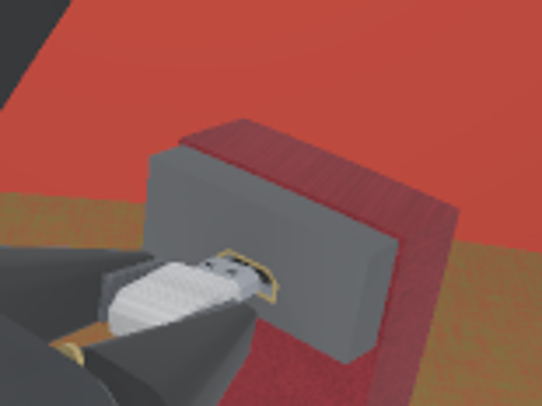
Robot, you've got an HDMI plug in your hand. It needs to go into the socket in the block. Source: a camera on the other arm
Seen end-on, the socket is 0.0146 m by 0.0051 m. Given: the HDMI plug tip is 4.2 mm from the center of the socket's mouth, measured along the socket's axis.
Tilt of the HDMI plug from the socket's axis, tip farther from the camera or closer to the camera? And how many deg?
Closer, 1.3 degrees

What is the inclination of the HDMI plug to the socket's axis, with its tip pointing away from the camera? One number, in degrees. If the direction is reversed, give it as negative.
-1.3
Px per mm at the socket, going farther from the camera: 3.4
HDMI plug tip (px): [234, 271]

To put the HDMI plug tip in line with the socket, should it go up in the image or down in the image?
Down

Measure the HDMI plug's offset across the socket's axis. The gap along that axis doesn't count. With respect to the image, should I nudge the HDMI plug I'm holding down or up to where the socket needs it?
down
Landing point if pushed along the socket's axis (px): [247, 265]
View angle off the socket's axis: 44.2 degrees
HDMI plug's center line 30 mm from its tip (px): [135, 327]
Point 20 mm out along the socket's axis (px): [183, 304]
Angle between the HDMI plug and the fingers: 9.1 degrees

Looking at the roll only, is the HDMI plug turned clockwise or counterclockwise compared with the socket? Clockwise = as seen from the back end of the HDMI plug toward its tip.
Counterclockwise

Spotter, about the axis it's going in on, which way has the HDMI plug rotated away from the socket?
Counterclockwise
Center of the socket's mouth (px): [246, 273]

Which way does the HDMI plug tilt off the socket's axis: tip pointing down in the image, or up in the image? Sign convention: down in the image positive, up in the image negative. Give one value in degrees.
-2.8

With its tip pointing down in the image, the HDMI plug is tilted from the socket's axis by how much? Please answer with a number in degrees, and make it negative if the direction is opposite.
-2.8
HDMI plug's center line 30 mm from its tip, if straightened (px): [133, 319]
